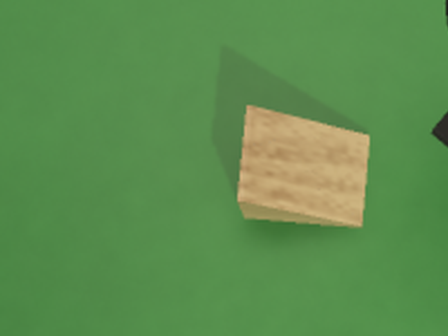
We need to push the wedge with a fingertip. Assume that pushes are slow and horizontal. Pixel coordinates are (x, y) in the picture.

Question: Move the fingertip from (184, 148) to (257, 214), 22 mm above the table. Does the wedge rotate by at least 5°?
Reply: Yes
